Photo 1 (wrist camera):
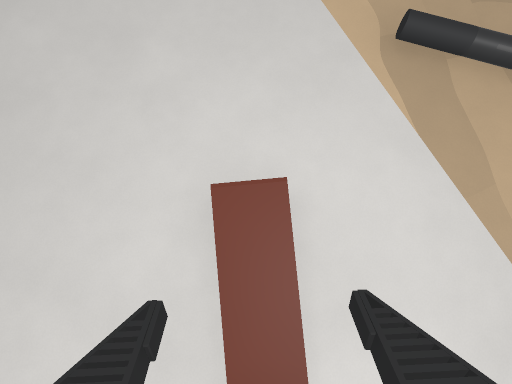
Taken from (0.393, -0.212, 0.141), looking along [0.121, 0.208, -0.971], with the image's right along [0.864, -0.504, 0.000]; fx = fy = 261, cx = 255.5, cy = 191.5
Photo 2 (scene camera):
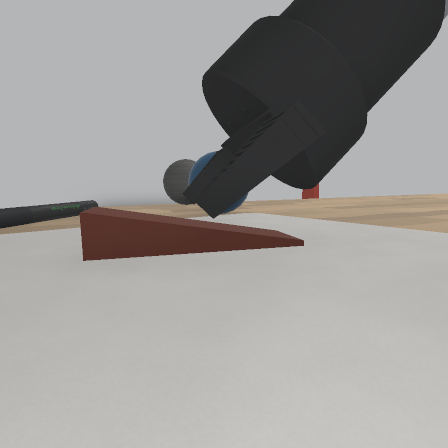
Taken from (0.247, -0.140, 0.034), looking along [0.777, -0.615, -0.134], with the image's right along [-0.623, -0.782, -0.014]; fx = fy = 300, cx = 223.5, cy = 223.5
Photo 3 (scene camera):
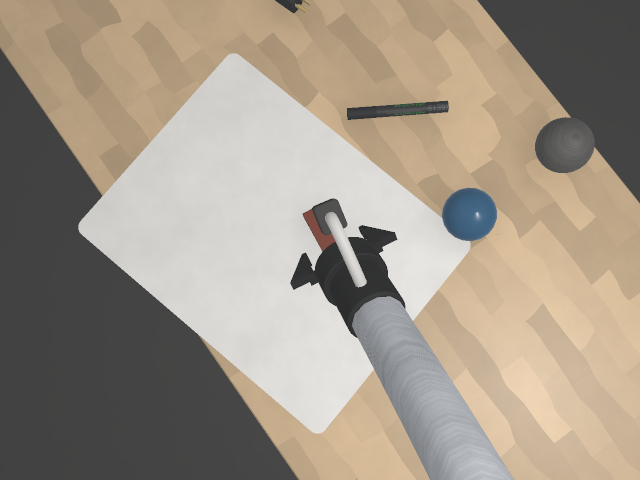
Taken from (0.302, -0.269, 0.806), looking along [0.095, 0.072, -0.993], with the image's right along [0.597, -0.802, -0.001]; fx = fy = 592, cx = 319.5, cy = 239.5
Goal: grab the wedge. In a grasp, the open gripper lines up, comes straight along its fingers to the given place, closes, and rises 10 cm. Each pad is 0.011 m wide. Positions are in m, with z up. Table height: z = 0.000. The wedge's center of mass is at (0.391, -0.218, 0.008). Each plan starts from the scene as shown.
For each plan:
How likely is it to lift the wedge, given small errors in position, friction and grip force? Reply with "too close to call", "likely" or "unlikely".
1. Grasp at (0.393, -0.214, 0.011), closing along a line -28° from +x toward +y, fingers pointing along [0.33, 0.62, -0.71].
likely
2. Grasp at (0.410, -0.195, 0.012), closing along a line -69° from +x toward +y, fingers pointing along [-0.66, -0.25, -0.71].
unlikely
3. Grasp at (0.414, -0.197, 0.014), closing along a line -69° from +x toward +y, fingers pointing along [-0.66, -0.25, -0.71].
unlikely
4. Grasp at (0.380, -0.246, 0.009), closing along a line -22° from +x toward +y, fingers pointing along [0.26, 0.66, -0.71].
too close to call
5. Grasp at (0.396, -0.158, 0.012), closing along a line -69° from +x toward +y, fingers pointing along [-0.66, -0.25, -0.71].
unlikely
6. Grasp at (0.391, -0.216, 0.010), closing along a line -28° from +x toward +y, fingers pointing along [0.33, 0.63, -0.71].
likely
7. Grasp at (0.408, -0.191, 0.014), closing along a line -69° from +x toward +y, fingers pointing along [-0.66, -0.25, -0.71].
unlikely
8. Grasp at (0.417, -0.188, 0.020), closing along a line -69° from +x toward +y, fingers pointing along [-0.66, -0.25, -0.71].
unlikely
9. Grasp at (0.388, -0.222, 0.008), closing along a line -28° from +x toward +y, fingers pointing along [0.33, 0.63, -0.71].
likely
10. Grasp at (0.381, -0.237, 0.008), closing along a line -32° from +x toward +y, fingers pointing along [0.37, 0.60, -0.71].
likely
